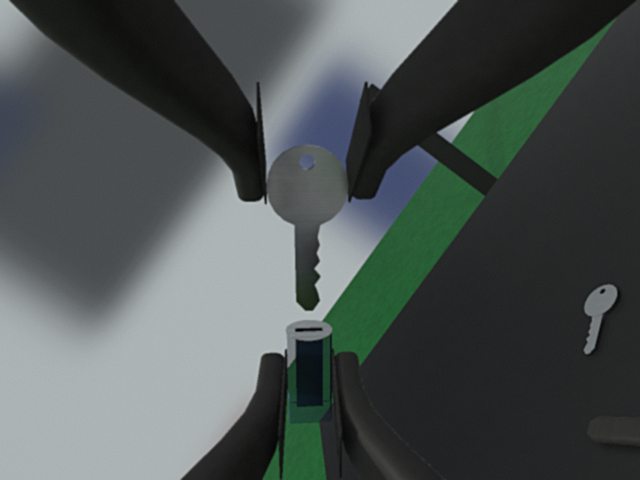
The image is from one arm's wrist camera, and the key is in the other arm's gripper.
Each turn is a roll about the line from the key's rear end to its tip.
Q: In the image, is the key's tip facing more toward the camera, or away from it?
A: Away

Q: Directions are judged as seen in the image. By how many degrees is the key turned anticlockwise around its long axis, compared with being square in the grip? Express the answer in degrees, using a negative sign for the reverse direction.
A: 0

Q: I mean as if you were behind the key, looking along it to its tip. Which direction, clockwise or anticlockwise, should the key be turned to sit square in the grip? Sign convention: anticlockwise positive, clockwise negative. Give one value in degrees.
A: 0
